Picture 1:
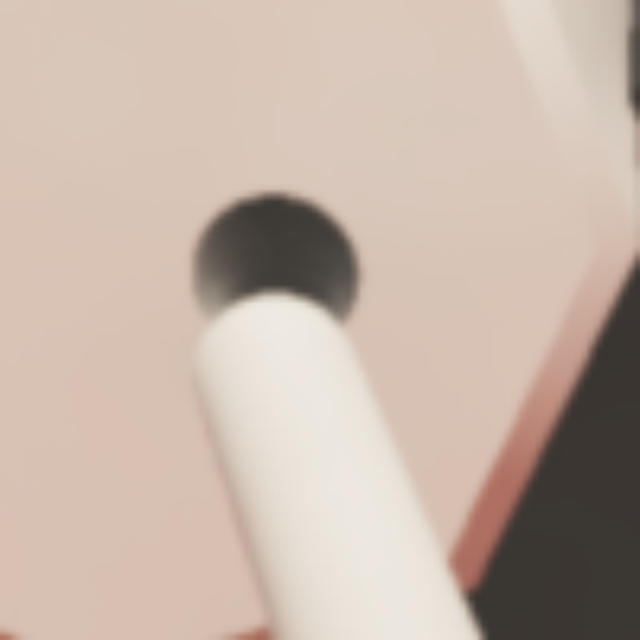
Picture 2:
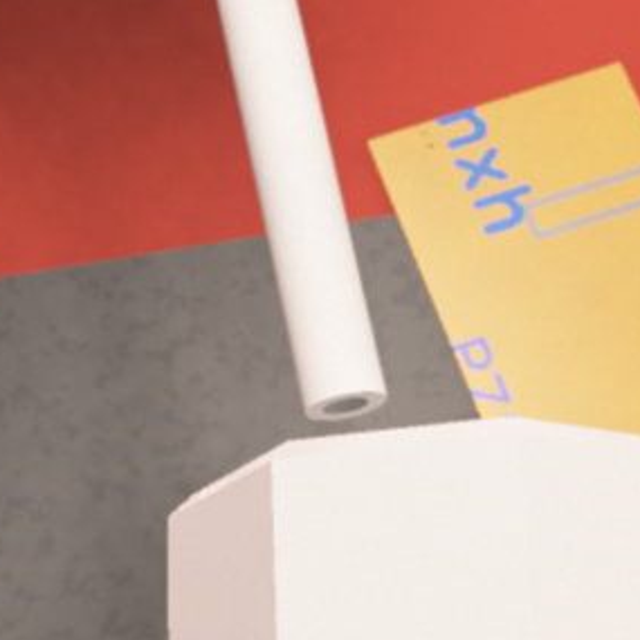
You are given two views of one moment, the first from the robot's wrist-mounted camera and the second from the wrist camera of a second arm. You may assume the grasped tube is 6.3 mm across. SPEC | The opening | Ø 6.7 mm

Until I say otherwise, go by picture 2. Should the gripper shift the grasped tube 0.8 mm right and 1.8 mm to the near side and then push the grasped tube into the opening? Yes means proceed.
No. Tilt the grasped tube's back end 9° right, pivoting on its tip. Then make that move, and slide it straight in.
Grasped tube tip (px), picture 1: (274, 377)
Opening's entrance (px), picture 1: (275, 274)
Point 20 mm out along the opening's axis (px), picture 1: (243, 413)
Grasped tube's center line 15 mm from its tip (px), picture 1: (320, 497)
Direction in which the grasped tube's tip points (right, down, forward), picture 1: [0.03, -0.14, 0.99]
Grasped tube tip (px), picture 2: (345, 405)
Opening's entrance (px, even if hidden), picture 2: (360, 503)
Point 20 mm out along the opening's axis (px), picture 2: (348, 251)
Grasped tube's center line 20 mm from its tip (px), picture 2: (293, 170)
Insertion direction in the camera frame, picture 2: [-0.01, 0.93, -0.36]
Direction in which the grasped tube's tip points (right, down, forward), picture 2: [0.16, 0.92, -0.36]
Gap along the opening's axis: 8.2 mm
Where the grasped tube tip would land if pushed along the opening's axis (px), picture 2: (350, 510)
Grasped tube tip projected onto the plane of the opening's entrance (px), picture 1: (286, 322)
